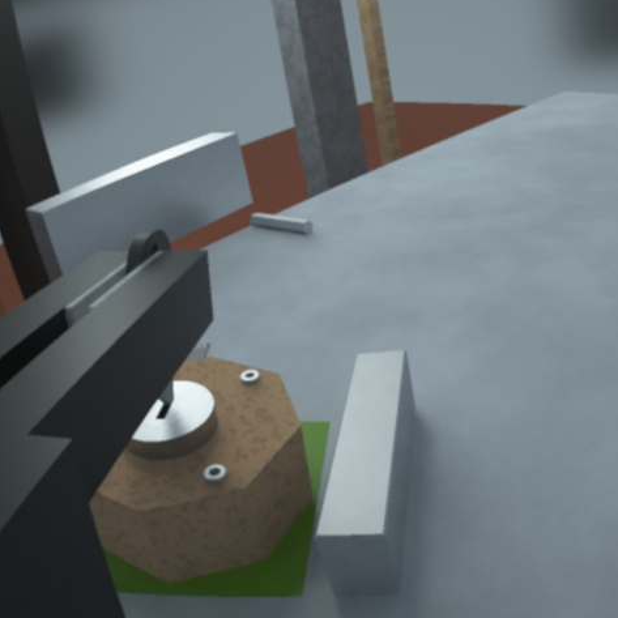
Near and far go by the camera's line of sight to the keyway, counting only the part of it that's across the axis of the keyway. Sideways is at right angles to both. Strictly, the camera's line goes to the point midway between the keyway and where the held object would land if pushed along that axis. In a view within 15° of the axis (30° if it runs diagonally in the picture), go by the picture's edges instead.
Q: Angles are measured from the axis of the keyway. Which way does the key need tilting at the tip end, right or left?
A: Right
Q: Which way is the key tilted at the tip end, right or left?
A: Left
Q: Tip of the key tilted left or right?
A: Left
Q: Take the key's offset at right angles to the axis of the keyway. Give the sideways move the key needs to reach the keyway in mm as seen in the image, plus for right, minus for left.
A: -2 mm
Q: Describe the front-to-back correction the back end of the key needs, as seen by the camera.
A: Leaning toward the camera
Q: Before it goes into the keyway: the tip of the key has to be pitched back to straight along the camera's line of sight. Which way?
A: Away from the lens
